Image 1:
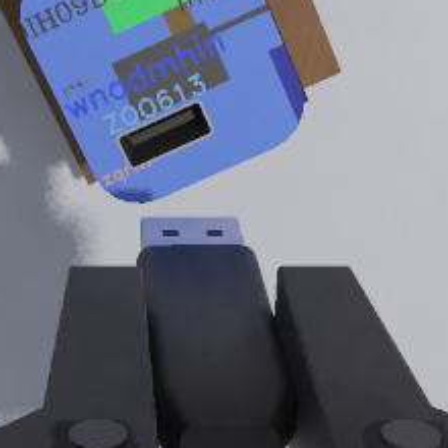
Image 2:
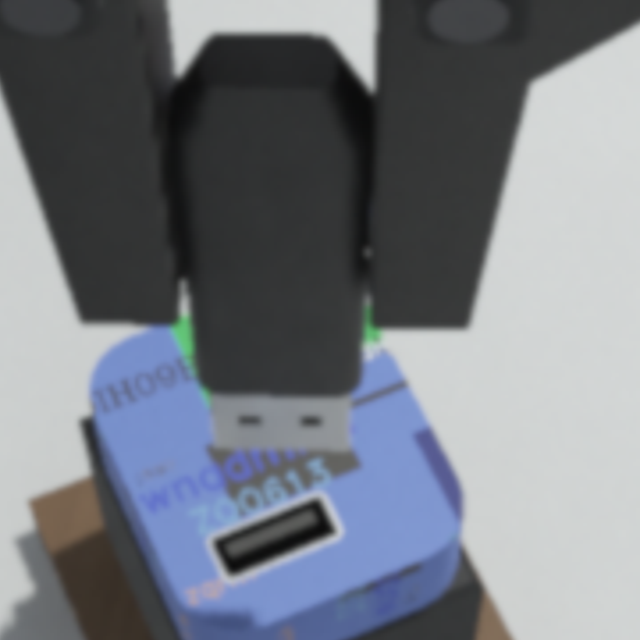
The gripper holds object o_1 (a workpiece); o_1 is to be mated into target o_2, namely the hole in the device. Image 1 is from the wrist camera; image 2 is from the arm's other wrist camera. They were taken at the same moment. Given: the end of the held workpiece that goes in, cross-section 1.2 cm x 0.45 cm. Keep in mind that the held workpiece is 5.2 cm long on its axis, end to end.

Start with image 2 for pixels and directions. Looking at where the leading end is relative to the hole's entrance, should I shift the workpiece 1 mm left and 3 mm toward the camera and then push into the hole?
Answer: Not yet. That move goes the wrong way. Twist the workpiece 25° counterclockwise, as seen from its tail end. Move the workpiece 1 mm left and 3 mm away from the camera. Then slide it straight in.
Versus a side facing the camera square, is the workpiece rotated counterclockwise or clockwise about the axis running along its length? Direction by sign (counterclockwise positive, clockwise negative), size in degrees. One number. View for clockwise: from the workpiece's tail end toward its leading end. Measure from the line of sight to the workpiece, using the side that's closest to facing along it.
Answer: -3
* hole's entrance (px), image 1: (164, 135)
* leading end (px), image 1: (188, 232)
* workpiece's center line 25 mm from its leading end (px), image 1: (204, 319)
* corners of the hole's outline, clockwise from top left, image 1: (117, 138), (198, 101), (212, 132), (132, 168)
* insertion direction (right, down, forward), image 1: [0.00, -0.44, 0.90]
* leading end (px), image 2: (282, 428)
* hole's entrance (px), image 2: (274, 537)
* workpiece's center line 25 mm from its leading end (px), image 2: (276, 280)
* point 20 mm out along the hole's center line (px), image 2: (269, 448)
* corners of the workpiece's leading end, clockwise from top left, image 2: (215, 404), (350, 407), (349, 452), (213, 449)
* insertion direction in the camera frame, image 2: [-0.01, 0.45, 0.90]
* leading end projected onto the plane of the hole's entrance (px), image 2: (288, 563)
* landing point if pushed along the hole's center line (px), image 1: (174, 155)
